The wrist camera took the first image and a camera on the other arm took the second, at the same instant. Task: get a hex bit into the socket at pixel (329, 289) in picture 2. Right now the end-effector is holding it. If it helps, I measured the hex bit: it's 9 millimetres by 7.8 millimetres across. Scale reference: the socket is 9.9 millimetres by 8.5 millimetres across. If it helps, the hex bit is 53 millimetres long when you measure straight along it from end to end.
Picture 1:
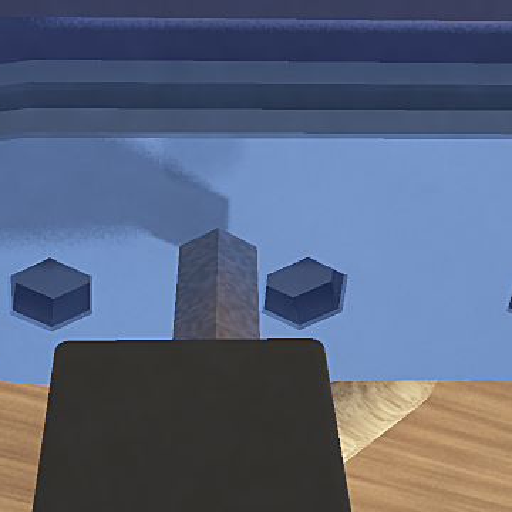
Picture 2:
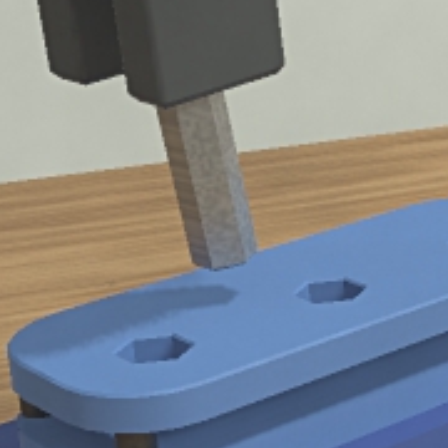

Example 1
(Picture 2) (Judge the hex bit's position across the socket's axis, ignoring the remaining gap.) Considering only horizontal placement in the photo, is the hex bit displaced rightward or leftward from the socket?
It's displaced leftward.

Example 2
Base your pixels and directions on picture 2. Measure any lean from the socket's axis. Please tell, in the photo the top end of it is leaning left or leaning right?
left

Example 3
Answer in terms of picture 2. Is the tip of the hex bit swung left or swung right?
It's swung right.

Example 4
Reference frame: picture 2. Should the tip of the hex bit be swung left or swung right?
It should be swung left.

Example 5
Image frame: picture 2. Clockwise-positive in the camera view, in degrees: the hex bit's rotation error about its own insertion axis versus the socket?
-3.0°

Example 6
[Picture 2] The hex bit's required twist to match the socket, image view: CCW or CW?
CW

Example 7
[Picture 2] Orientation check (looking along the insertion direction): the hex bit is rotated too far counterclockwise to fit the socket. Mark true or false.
True
